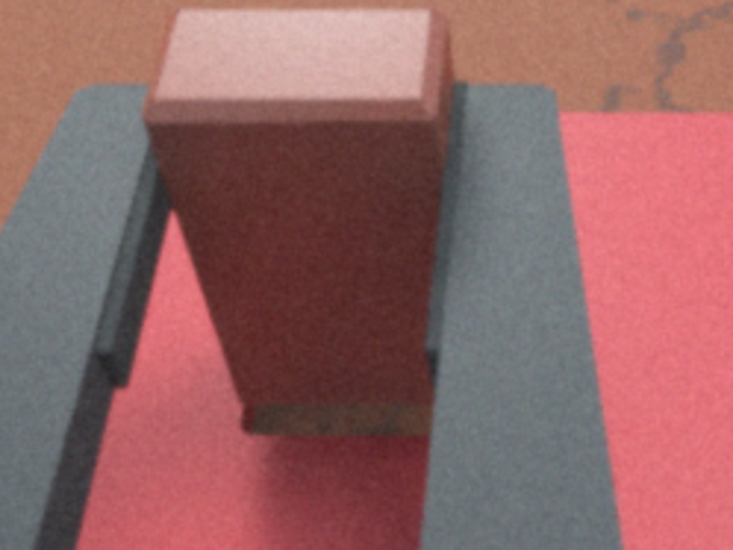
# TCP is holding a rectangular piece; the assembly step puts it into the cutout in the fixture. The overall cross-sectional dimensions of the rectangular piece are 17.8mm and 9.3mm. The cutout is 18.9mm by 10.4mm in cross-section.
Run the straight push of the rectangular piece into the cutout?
Yes. It's lined up and straight, so push it straight in.
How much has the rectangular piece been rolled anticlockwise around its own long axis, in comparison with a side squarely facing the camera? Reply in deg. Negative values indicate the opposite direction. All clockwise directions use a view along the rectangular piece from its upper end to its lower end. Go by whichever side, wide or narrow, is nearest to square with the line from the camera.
-17
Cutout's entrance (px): (369, 375)
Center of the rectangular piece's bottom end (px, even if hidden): (365, 357)
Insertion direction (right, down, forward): [0.00, 0.69, 0.72]
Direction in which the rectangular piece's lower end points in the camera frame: [0.00, 0.69, 0.72]
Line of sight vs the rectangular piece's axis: 34 degrees
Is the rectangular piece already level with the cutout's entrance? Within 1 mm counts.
No
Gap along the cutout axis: 2.7 mm
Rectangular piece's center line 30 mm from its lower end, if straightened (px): (307, 100)
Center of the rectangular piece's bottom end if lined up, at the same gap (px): (365, 356)
